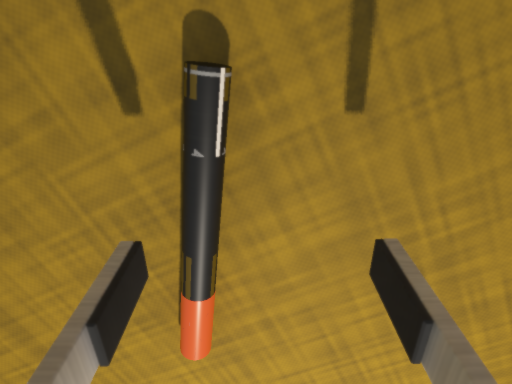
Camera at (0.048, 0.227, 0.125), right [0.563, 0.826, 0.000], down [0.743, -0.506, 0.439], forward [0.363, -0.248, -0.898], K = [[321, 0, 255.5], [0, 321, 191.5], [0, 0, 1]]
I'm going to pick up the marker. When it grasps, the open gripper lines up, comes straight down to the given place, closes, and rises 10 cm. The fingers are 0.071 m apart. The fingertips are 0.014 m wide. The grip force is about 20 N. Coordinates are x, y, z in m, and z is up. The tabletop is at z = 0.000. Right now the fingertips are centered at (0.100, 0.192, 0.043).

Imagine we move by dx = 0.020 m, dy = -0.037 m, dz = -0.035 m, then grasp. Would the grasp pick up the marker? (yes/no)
yes
